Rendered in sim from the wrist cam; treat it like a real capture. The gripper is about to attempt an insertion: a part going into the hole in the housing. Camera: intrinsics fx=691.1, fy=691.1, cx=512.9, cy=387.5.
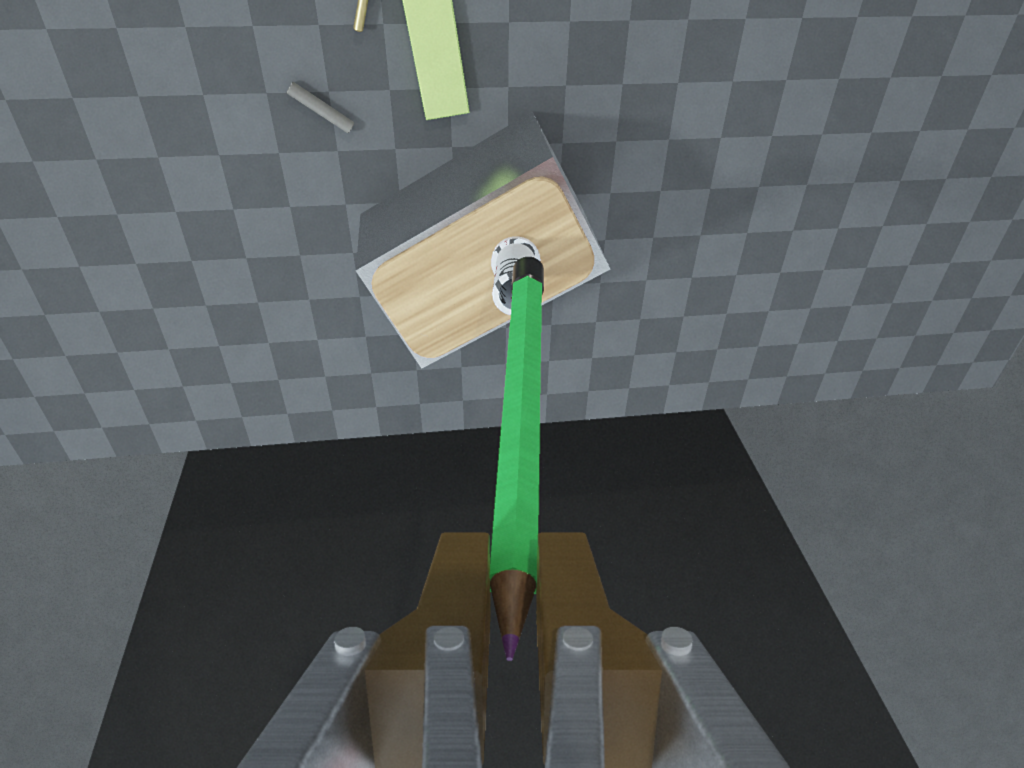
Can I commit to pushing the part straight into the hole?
No. Tilt the part's back end 12 degrees closer to the camera, pivoting on its leading end. Shift the part 4.8 mm left and 10.2 mm farther from the camera. Then guide it straight in.
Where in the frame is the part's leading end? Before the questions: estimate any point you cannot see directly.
(528, 269)
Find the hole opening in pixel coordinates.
(515, 294)
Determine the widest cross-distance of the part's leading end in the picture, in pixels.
26 px
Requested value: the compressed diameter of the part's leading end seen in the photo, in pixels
23 px
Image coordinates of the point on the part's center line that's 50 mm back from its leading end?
(524, 351)
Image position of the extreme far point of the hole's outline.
(515, 310)
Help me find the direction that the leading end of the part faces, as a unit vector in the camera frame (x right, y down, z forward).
[0.04, -0.62, 0.79]
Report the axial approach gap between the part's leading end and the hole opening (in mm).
3.1 mm
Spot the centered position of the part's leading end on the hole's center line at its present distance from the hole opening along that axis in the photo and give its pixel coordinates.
(515, 297)
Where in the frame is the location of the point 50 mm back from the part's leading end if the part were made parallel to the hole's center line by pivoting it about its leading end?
(530, 318)
